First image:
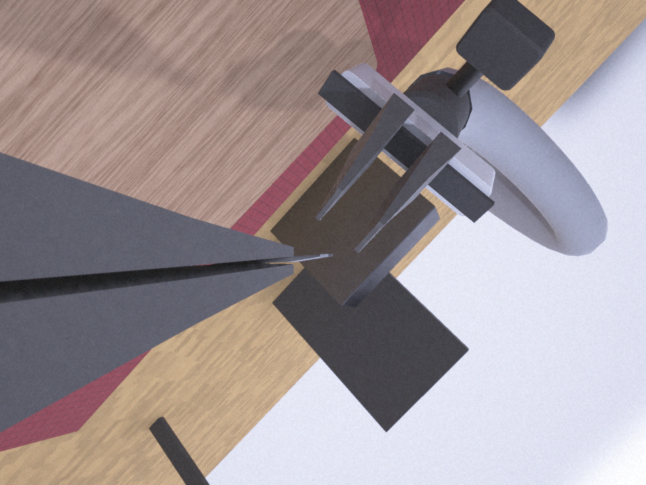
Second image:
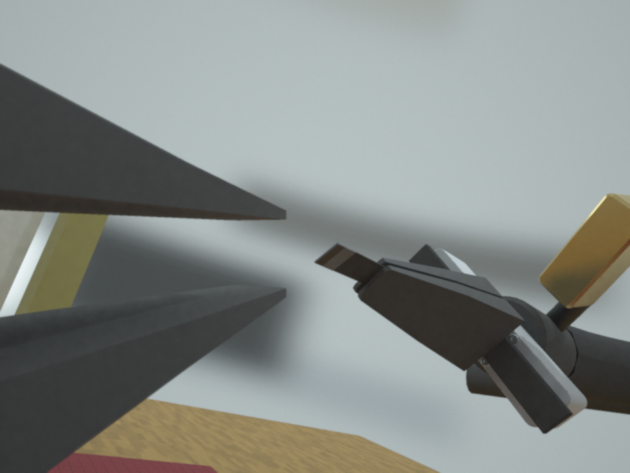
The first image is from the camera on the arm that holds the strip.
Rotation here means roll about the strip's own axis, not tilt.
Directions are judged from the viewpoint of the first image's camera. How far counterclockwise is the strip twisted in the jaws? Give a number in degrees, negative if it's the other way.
+9

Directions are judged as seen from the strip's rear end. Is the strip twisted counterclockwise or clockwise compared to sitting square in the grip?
counterclockwise

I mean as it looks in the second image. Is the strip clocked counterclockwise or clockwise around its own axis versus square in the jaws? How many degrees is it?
clockwise, 9°
